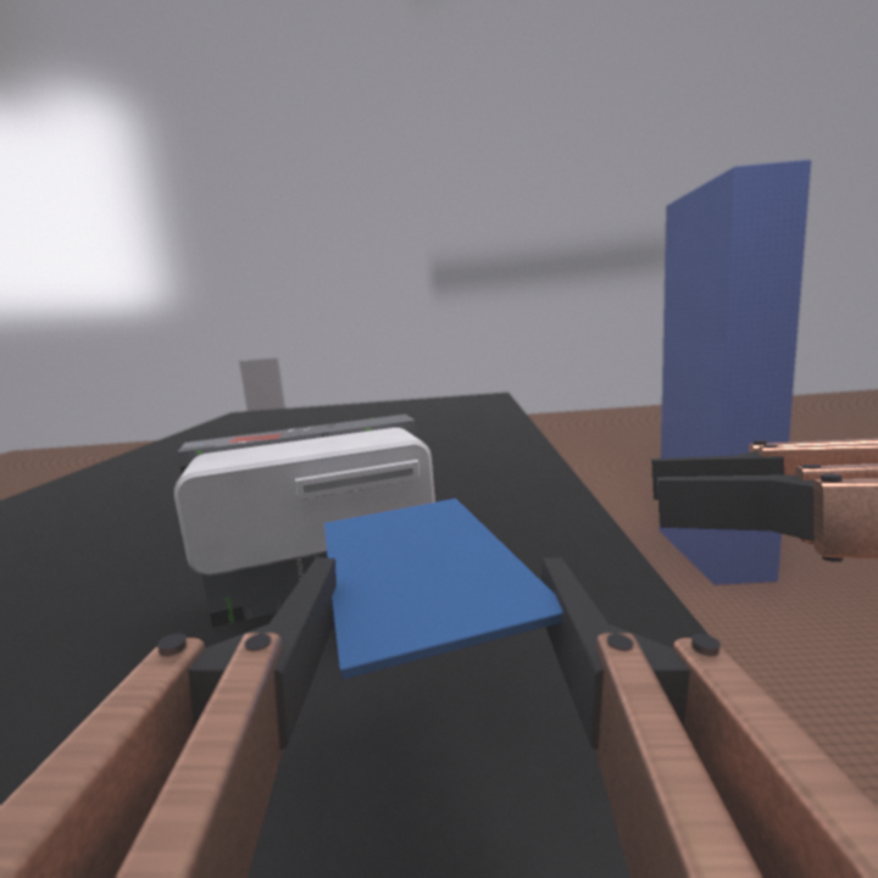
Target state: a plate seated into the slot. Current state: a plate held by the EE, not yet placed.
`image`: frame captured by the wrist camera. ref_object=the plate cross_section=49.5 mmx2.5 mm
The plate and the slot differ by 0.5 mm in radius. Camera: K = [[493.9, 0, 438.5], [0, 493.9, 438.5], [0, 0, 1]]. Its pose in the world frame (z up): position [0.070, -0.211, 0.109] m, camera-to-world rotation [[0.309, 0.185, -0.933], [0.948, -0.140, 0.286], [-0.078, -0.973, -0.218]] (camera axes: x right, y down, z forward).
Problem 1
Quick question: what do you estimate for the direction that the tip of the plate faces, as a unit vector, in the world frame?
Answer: [-1.00, 0.05, -0.03]
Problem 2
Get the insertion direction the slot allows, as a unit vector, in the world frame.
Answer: [-1.00, 0.00, 0.00]
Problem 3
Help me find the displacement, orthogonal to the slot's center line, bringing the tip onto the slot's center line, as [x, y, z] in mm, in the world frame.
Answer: [0.0, -4.3, 0.6]
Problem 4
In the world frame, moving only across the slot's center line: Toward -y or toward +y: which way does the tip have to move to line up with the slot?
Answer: -y
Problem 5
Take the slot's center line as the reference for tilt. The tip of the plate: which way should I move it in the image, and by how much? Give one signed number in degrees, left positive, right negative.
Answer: 3°
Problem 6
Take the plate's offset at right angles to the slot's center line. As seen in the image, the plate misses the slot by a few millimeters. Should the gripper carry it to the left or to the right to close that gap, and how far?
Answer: To the left, 4 mm
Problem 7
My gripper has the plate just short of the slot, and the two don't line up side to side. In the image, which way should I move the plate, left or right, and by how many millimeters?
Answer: Left, 4 mm
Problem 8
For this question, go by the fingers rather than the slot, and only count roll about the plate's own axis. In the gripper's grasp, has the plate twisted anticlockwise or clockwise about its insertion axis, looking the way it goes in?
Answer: Anticlockwise
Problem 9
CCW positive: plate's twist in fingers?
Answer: +6°
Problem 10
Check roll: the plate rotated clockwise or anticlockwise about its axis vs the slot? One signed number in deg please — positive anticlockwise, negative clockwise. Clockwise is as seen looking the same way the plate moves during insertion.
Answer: 1
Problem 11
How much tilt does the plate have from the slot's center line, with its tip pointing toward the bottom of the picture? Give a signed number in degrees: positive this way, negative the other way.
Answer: 1
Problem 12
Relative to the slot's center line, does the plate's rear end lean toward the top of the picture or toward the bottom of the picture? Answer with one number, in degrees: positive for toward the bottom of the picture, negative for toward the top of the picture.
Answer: -1
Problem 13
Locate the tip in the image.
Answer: (392, 513)
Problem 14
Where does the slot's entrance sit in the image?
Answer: (360, 480)
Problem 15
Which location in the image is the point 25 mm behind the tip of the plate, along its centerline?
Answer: (405, 537)
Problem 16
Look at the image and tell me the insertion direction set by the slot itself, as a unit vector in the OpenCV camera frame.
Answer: [-0.31, -0.18, 0.93]
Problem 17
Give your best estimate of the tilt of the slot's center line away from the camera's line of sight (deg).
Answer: 18
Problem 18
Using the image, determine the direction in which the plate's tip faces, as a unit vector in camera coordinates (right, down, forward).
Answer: [-0.26, -0.17, 0.95]
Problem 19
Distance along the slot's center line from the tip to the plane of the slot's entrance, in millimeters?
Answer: 48 mm
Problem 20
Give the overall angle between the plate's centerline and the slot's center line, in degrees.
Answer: 3
